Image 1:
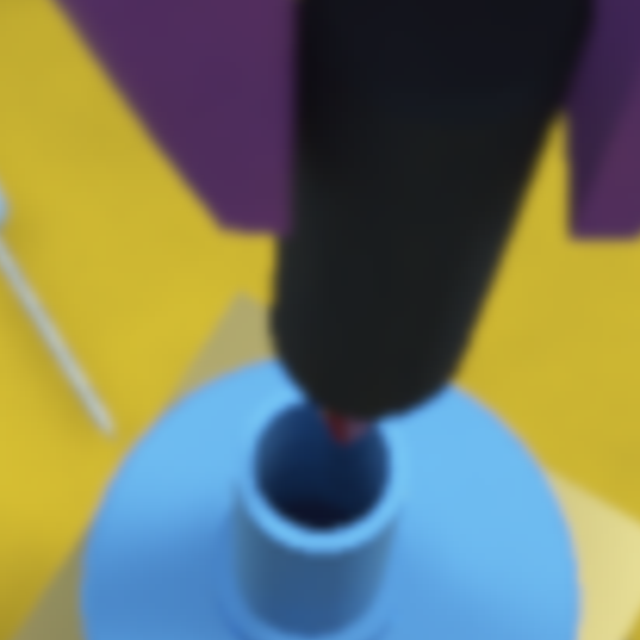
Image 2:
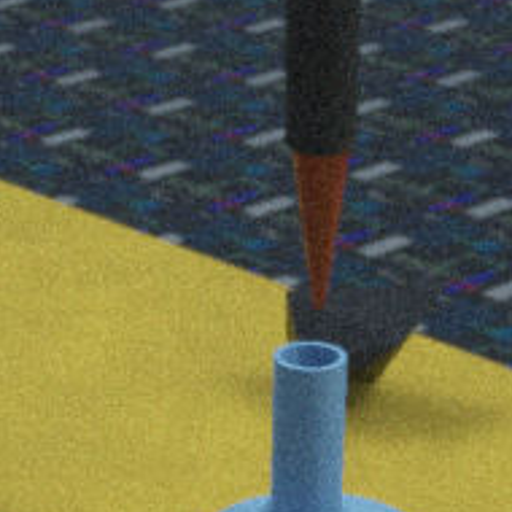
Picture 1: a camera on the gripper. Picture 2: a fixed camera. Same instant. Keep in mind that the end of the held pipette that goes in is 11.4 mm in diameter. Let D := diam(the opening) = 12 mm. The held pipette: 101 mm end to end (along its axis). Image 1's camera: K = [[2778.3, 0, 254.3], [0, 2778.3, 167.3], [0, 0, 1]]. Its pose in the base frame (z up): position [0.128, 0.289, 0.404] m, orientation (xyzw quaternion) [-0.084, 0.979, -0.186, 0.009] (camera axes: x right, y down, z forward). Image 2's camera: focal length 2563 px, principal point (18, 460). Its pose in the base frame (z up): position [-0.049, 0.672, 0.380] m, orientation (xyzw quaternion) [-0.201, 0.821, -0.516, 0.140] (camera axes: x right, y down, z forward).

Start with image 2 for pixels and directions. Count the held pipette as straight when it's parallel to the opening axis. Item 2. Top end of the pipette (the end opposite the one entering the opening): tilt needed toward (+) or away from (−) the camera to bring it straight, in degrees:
-4.2°
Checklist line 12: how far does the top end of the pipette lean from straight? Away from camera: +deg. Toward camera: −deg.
-4.2°
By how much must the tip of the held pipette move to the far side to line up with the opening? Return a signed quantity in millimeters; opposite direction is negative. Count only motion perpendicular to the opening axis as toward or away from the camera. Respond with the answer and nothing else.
0.4
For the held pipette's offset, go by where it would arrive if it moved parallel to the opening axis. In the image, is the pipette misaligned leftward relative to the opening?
No
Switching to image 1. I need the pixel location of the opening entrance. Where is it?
(322, 464)
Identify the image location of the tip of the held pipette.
(344, 429)
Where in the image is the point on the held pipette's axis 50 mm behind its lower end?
(382, 266)
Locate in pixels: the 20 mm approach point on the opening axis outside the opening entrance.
(331, 396)
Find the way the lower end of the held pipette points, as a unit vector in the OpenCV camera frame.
[-0.02, 0.30, 0.96]
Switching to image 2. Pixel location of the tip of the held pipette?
(318, 305)
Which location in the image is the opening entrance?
(310, 355)
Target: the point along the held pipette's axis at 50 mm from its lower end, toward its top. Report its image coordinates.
(322, 69)
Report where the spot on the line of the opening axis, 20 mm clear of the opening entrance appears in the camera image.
(312, 263)
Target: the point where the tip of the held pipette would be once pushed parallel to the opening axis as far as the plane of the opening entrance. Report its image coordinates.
(316, 356)
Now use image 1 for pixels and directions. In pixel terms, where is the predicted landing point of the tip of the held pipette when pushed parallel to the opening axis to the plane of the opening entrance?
(339, 465)
